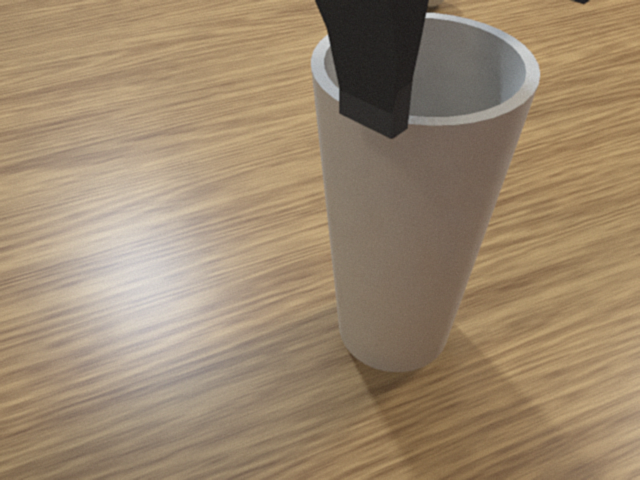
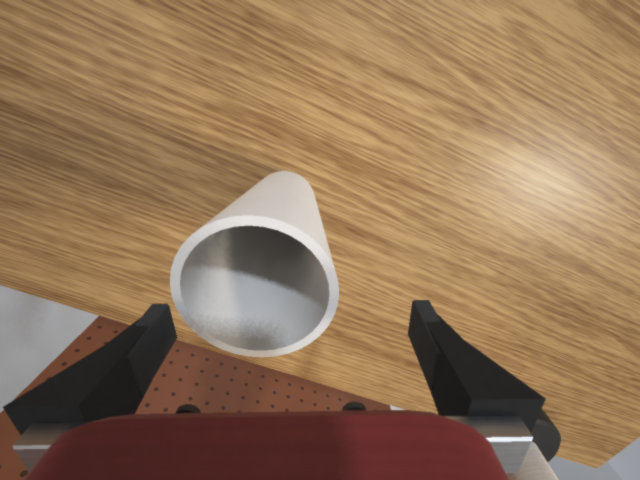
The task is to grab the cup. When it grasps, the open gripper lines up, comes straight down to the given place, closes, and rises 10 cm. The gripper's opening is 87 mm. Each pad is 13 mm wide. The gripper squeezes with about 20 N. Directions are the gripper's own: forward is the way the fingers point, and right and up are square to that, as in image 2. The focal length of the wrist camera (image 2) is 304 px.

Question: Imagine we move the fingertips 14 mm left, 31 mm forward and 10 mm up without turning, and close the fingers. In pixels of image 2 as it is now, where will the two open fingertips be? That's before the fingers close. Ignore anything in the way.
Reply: (168, 257) and (362, 255)

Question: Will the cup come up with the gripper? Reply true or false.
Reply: true
